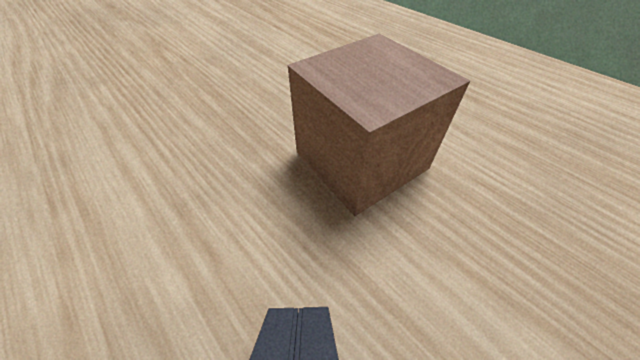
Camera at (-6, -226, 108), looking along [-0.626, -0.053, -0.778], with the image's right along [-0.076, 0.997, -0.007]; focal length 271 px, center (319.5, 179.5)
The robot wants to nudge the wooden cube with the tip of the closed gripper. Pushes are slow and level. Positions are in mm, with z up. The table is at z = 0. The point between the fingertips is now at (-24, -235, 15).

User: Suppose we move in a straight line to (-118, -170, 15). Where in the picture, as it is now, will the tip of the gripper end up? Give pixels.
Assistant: (446, 129)

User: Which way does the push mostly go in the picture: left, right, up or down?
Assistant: up

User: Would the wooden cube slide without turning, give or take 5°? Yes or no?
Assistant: No
